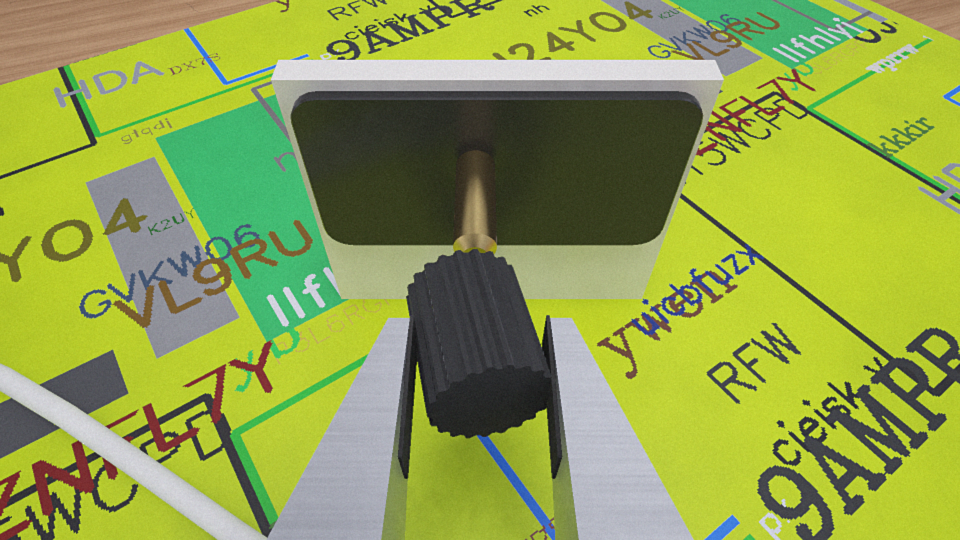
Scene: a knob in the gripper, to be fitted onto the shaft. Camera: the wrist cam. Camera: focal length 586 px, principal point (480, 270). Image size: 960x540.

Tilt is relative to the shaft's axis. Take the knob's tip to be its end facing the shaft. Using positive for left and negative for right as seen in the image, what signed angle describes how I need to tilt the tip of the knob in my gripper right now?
-12°

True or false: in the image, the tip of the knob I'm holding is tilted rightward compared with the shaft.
False

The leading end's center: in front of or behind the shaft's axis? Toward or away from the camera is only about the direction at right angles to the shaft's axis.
In front

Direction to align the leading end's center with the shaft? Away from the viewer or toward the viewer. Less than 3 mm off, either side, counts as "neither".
neither

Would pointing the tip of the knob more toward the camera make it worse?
No

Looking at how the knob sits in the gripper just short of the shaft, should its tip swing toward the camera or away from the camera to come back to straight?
Its tip should swing 5° toward the camera.
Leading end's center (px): (462, 289)
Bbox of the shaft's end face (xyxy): [462, 247, 487, 263]
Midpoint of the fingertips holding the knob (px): (480, 329)
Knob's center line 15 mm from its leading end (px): (479, 357)
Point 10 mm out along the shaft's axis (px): (474, 297)
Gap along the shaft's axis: 9 mm
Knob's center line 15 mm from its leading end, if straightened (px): (460, 363)
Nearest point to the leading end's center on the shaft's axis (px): (474, 295)
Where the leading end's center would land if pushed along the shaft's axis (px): (462, 249)
